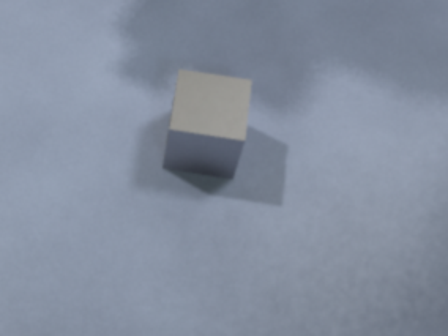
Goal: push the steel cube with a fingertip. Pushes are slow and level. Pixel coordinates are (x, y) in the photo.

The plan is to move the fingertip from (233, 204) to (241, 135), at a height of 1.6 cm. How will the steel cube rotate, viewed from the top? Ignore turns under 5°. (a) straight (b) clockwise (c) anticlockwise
c
